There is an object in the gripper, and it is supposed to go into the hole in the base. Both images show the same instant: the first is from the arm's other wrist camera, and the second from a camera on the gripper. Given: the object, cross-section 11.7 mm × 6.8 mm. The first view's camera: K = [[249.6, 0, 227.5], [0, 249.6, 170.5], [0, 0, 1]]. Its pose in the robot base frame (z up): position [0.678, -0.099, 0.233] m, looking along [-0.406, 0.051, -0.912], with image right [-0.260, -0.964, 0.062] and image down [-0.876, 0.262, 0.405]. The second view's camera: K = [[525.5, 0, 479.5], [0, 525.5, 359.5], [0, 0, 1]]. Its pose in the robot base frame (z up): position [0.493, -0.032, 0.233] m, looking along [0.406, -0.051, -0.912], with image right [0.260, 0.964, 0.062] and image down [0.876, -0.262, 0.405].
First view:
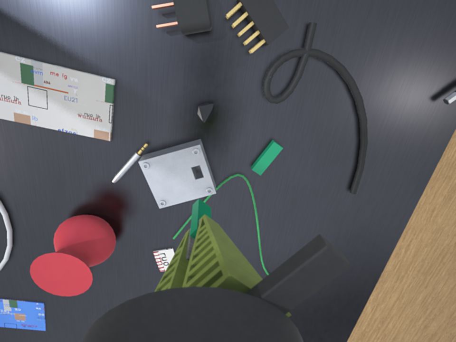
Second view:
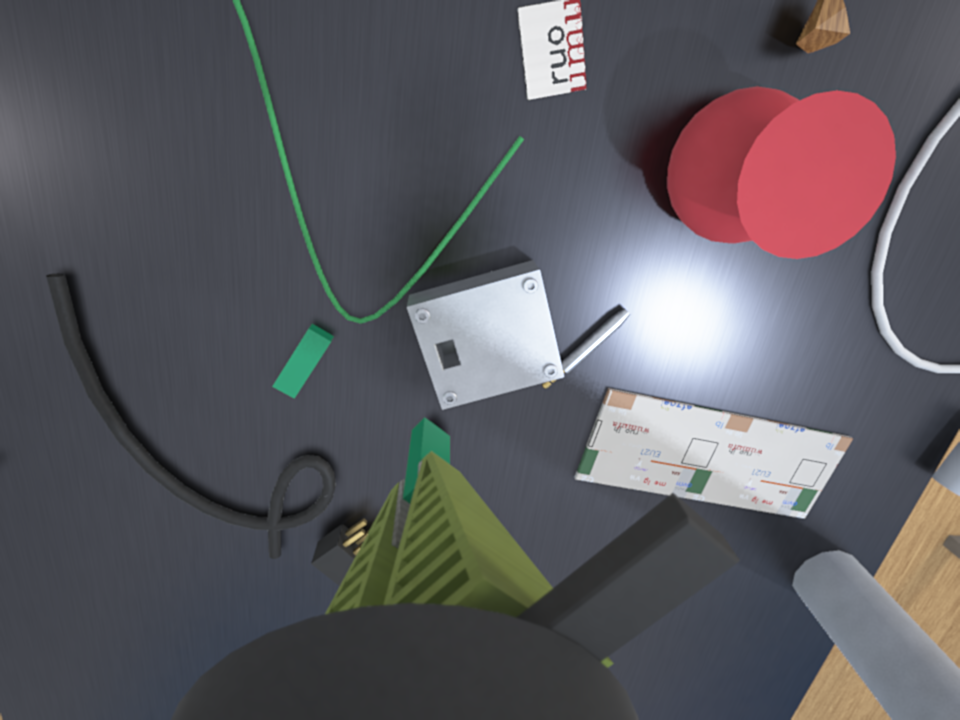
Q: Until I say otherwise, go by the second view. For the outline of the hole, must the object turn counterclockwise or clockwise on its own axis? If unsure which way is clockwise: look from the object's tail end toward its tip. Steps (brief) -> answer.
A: Across its tip, its midline runs from (418, 423) to (443, 442)
Matched to the hole, that would run from (425, 419) to (435, 446)
So it's rolled about 32° counterclockwise
Answer: clockwise
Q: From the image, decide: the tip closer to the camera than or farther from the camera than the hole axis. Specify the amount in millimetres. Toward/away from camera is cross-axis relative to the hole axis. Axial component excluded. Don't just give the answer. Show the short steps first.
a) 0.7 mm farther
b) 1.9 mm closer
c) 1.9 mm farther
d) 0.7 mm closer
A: The second view: tip at (431, 433), hole at (448, 355)
The first view: tip at (201, 206), hole at (197, 172)
Let g be the gap along the axis, d the offset away from the second view's camera, and s the offset to the right in the second view
s ≈ -6.4 mm
In the second view it looks 27.1 mm out along the axis: 0.4 g + 0.92 d + 0.03 s = 27.1
In the first view it looks 23.9 mm out along the axis: 0.41 g - 0.9 d + 0.1 s = 23.9
Solving: g = 63.9 mm, d = 1.9 mm
Answer: c
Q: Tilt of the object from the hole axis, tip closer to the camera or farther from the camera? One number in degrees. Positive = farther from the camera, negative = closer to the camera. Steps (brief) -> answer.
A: If it were straight, the object would be seen about 32° from end-on
It's seen about 33° from end-on
Its tail end leans 33 - 32 = 1° farther from the camera, so its tip points closer to the camera
Answer: -1
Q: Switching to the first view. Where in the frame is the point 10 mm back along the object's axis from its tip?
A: (201, 213)
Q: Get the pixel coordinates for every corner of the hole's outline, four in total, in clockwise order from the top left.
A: (191, 167), (199, 165), (203, 177), (195, 179)
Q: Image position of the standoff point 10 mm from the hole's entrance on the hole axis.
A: (197, 177)
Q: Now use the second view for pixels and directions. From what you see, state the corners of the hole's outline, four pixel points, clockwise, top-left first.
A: (435, 344), (453, 339), (461, 365), (443, 370)
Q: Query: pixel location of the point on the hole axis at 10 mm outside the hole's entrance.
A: (448, 364)
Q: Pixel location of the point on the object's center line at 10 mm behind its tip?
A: (429, 449)
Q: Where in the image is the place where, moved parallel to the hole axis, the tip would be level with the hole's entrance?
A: (434, 359)
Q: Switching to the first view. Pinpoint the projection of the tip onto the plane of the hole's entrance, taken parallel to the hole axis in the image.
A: (204, 170)
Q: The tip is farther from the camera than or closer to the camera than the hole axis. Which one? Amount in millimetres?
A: 2.6 mm closer
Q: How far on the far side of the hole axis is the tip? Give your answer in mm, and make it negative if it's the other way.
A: -2.6
